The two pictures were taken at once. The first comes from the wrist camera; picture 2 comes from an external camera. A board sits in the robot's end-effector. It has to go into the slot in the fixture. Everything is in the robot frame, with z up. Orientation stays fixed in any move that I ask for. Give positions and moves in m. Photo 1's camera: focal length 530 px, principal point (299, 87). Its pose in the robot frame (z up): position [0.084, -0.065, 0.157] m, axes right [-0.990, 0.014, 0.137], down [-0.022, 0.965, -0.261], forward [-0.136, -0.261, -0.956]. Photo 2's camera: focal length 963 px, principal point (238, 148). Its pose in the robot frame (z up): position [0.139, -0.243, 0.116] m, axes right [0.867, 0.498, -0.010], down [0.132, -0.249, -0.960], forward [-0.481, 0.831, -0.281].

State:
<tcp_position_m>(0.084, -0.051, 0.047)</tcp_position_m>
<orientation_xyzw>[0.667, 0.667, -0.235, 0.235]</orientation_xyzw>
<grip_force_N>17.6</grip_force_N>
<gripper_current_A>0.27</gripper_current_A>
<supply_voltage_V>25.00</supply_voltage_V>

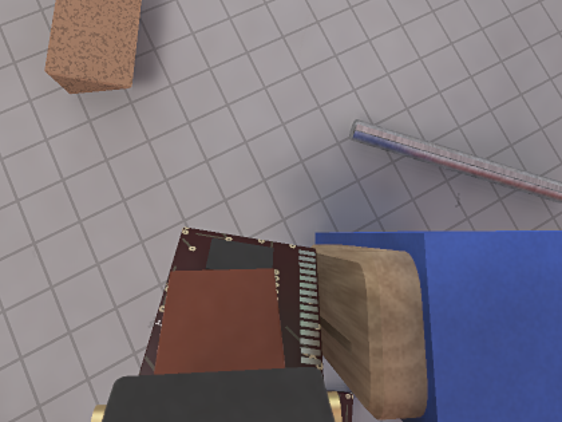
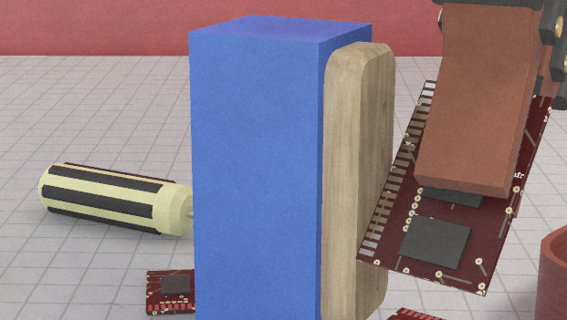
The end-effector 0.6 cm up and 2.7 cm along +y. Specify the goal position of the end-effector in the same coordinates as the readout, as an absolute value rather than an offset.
(0.084, -0.024, 0.053)
